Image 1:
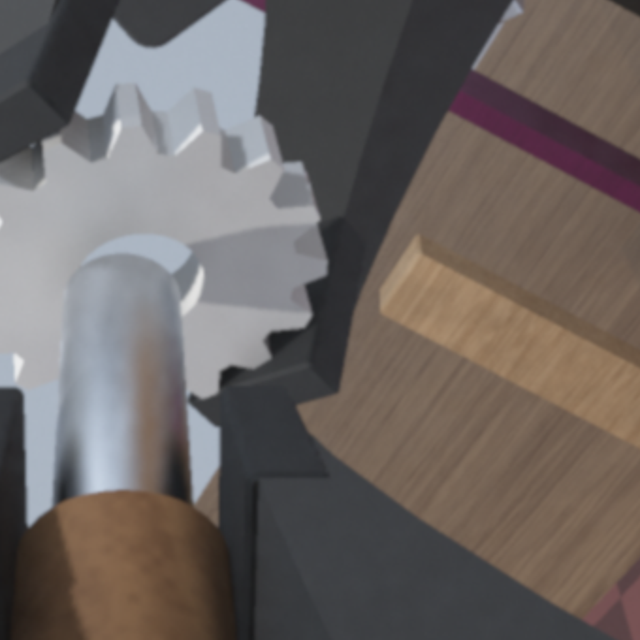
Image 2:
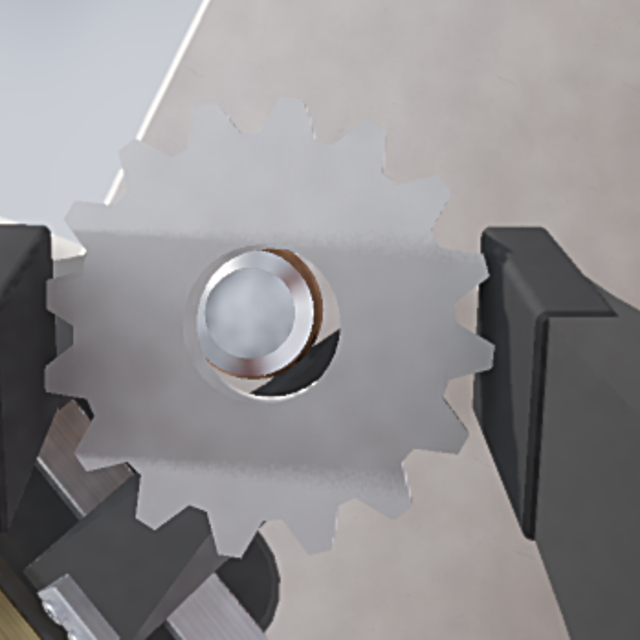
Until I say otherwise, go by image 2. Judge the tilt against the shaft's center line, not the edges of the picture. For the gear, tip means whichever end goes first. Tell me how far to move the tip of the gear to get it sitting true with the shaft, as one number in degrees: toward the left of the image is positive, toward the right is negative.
6°
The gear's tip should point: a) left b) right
a
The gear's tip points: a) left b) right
b
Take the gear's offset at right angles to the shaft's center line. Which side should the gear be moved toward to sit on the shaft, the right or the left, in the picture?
left
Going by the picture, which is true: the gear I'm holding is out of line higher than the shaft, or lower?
lower
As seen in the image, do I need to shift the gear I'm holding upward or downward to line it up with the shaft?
upward
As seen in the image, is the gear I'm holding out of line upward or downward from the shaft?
downward
